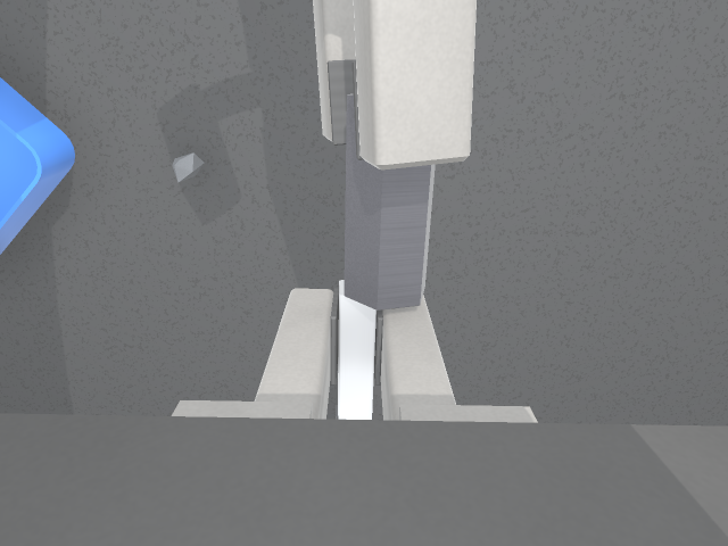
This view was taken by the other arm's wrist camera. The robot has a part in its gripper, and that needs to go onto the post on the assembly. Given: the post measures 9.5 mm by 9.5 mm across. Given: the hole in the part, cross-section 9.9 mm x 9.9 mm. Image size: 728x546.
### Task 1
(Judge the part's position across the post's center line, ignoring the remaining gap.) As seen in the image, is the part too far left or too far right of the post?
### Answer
Too far right
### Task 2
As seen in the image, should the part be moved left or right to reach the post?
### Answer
Left
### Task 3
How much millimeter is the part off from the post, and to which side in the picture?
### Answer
7.2 mm to the right
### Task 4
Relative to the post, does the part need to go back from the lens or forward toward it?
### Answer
Back from the lens, 2.9 mm.
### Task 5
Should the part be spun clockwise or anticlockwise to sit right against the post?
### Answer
clockwise
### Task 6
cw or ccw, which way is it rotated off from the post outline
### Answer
ccw
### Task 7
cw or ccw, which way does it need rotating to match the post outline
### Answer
cw
